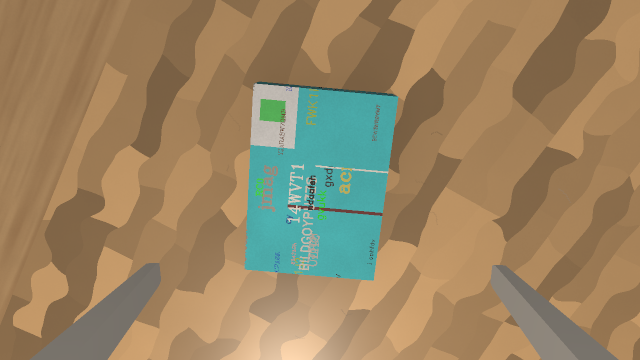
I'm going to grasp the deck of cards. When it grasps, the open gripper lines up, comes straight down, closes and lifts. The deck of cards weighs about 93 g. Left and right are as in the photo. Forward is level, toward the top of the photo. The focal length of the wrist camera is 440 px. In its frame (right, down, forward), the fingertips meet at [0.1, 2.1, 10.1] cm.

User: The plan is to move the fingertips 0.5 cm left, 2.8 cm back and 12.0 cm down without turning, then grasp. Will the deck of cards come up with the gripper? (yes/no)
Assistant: yes

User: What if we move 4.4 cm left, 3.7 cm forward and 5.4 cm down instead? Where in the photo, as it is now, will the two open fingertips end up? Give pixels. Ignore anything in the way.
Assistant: [75, 93] and [307, 93]

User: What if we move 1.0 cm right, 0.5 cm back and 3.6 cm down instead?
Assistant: [236, 233] and [480, 234]
